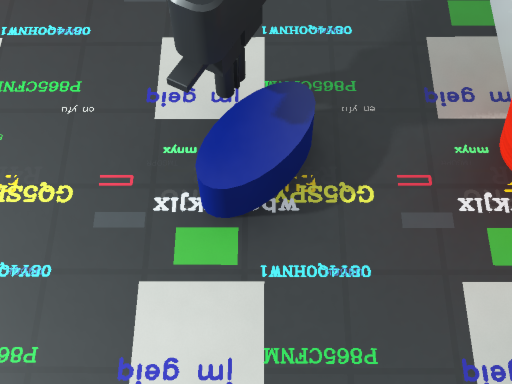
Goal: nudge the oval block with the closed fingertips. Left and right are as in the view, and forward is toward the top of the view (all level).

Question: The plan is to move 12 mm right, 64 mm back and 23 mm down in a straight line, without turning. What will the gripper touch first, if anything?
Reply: The oval block
